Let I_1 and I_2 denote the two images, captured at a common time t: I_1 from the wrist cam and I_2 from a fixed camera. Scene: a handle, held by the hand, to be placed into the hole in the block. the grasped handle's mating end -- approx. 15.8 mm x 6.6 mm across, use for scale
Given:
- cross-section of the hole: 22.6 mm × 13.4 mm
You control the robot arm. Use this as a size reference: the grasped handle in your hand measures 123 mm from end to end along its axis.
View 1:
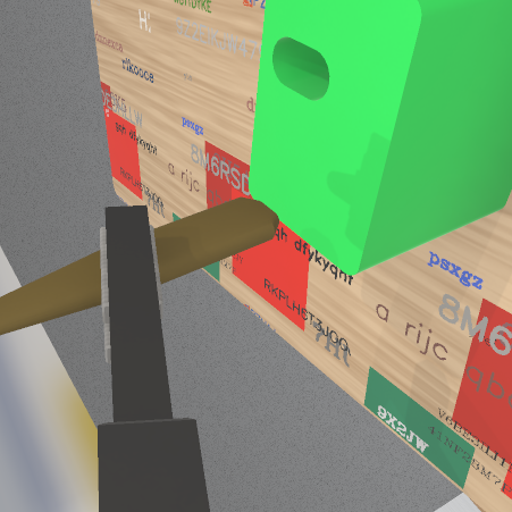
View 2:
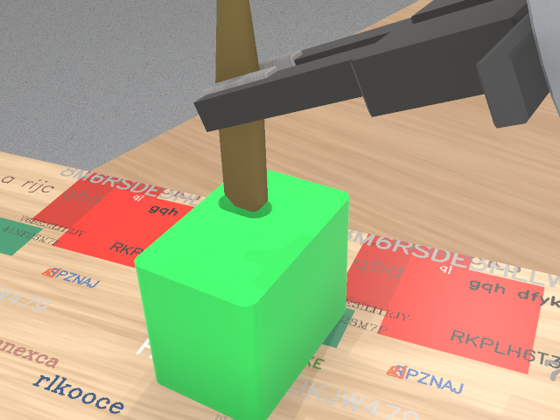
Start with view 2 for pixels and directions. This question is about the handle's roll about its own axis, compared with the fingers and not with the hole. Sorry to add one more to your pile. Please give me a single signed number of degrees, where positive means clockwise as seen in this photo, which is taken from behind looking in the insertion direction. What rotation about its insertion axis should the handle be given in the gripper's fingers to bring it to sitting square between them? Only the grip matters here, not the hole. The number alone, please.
2

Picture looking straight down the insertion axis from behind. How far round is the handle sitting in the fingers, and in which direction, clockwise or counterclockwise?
2° counterclockwise

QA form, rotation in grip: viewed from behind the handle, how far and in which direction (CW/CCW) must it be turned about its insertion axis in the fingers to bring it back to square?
2° CW

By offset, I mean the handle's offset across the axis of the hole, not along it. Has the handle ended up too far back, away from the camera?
No

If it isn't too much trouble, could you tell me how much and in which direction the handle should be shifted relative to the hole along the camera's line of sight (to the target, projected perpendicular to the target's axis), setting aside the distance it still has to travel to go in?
33.1 mm away from the camera

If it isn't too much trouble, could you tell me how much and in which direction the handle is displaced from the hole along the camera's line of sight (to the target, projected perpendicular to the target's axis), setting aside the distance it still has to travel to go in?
33.1 mm toward the camera
